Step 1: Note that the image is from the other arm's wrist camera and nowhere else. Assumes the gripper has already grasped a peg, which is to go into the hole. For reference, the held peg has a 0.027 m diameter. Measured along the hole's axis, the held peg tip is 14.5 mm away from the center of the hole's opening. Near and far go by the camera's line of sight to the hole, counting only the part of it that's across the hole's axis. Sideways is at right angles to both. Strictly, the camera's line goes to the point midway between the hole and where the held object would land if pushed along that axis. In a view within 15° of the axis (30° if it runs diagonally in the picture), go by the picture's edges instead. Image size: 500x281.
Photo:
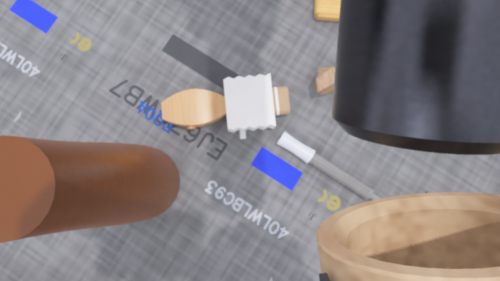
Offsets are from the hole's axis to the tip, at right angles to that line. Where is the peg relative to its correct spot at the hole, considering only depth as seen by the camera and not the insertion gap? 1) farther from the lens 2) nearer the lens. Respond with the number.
2

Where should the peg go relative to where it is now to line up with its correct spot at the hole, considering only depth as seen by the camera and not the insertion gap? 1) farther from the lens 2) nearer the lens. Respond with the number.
1

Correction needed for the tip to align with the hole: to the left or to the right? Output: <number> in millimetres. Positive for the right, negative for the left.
0

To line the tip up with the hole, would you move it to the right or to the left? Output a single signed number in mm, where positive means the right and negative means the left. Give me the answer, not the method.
0

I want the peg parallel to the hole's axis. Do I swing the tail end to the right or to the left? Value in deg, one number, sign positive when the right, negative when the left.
-13.3

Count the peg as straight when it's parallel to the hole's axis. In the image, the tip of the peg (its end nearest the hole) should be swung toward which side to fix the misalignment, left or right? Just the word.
right

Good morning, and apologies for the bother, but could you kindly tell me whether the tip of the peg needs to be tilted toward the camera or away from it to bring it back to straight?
Toward

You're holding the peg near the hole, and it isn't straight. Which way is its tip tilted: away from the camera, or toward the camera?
away
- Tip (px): [422, 134]
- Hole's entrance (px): [438, 223]
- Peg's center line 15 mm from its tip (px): [435, 32]
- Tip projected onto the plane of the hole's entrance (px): [435, 227]
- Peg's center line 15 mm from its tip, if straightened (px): [409, 35]
